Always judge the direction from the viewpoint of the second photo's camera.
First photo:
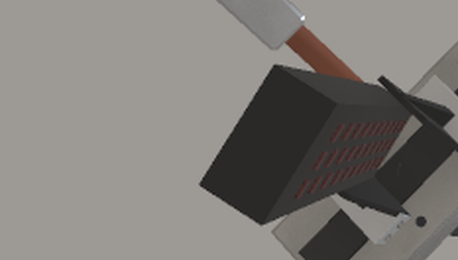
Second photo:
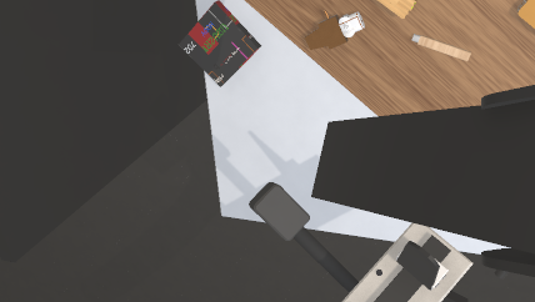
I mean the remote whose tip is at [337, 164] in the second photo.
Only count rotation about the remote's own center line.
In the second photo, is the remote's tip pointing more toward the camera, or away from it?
Away
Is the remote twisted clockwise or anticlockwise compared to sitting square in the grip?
Clockwise
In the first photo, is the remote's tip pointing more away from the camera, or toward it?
Toward
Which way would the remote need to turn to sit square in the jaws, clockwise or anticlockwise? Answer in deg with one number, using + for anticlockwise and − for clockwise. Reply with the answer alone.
12
